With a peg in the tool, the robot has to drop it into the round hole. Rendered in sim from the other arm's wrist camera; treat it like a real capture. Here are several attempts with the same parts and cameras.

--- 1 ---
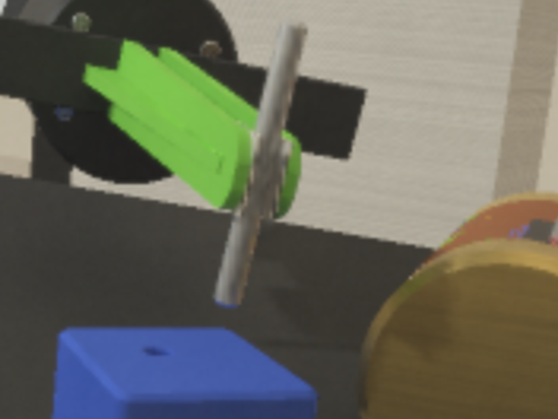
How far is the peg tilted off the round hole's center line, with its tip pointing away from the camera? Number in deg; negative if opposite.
3
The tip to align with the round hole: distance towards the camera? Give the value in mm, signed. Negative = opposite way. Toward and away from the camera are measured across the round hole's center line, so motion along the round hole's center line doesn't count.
-3.6
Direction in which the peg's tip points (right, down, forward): [-0.21, 0.94, 0.25]
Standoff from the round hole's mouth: 10.3 mm

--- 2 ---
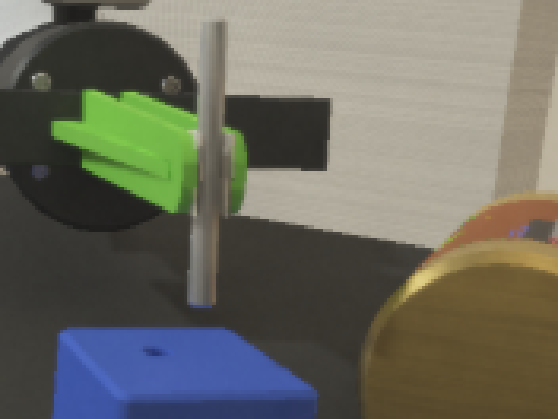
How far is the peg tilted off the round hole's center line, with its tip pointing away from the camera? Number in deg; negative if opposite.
-1
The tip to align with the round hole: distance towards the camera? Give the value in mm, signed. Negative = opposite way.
-2.7
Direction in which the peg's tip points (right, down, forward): [-0.03, 0.98, 0.18]
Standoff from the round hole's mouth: 9.4 mm

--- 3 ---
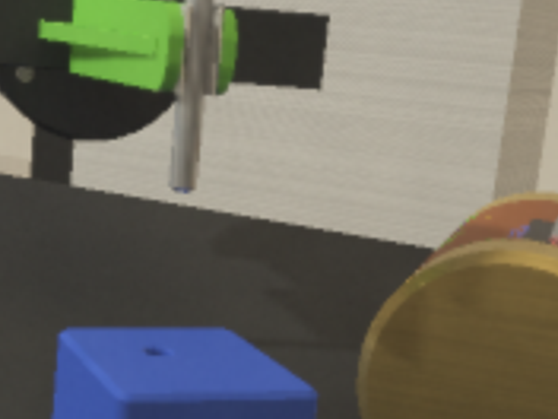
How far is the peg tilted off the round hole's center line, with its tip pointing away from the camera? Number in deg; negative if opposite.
0
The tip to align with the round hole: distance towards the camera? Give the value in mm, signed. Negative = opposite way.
-7.4
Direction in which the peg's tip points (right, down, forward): [-0.08, 0.98, 0.21]
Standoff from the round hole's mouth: 29.7 mm

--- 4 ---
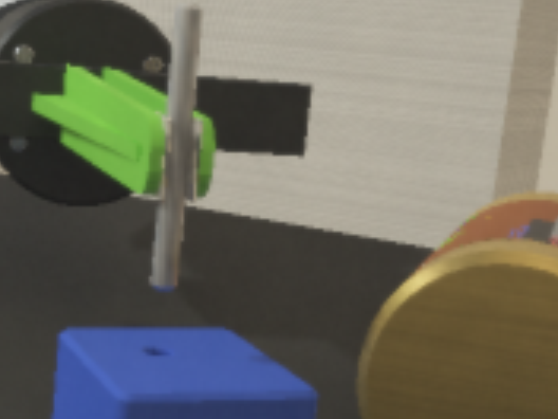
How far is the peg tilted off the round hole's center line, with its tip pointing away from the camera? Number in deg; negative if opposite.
0
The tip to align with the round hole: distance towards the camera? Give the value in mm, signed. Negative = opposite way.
0.0
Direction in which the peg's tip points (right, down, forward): [-0.08, 0.98, 0.21]
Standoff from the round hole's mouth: 11.3 mm

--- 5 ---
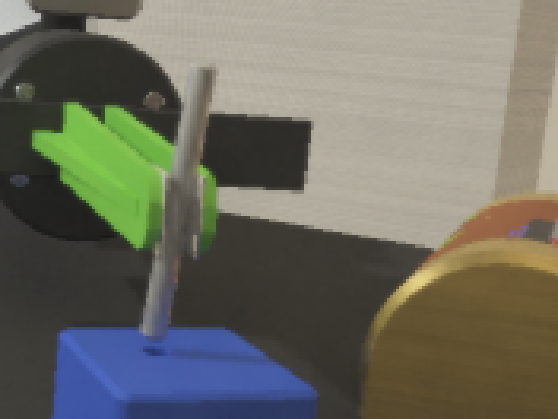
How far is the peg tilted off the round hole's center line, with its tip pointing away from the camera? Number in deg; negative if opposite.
1
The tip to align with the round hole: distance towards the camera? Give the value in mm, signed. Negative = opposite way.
-0.3
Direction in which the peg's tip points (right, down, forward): [-0.17, 0.96, 0.23]
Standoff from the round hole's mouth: 2.3 mm

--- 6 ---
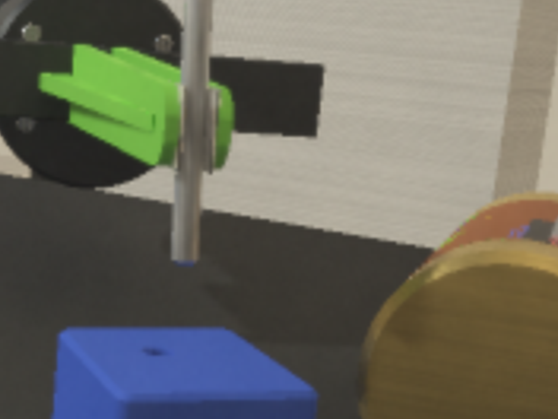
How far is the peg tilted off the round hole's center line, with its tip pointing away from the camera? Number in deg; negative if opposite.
0
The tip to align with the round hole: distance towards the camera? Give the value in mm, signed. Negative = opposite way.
-4.4
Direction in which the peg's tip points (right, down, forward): [-0.05, 0.98, 0.20]
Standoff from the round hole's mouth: 16.9 mm

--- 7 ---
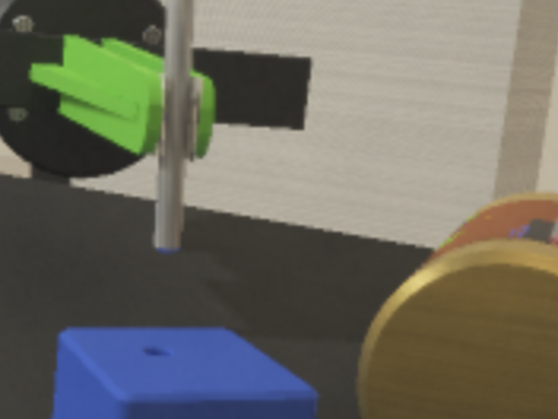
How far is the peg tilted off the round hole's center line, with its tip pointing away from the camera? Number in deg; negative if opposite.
-1
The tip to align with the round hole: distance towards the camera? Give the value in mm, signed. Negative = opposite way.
-0.1
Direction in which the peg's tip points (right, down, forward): [-0.05, 0.98, 0.19]
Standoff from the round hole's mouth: 18.1 mm

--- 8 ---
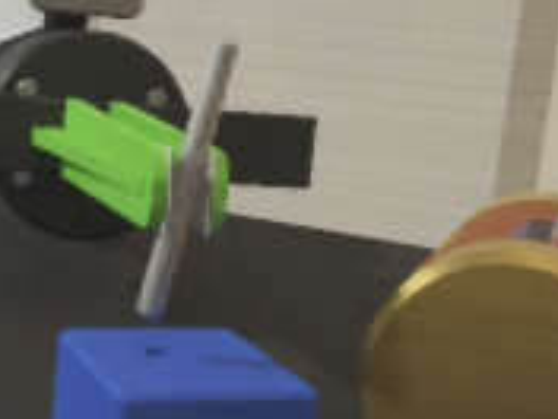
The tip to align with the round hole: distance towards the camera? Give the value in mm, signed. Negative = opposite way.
-3.4
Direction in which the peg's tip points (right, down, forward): [-0.26, 0.94, 0.20]
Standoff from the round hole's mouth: 7.0 mm
